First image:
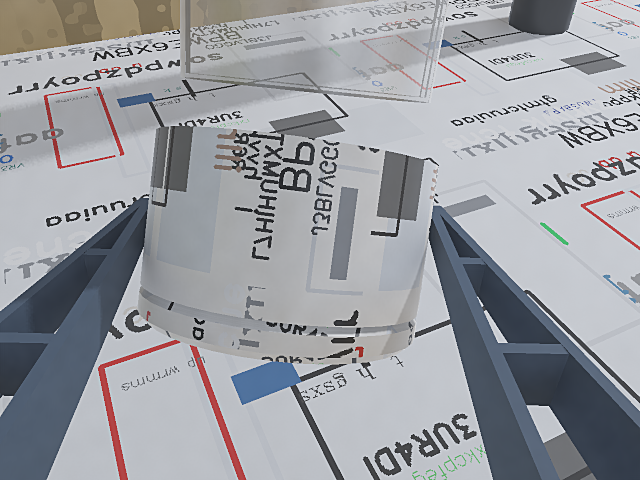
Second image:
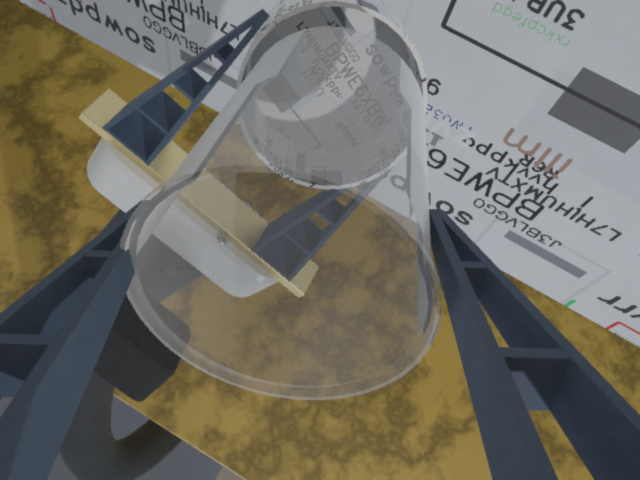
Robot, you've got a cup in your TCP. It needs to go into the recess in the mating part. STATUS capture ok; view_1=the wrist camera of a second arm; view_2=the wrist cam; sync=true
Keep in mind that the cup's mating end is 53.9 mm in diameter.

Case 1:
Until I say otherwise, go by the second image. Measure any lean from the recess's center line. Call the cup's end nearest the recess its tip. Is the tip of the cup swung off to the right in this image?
Yes.
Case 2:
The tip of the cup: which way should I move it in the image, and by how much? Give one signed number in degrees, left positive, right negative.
10°
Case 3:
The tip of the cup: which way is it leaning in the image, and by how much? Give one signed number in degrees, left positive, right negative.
-10°
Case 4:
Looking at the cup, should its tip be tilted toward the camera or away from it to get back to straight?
away
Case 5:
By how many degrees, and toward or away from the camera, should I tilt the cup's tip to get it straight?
7 degrees, away from the camera.
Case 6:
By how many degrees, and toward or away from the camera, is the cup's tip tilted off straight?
7 degrees, toward the camera.
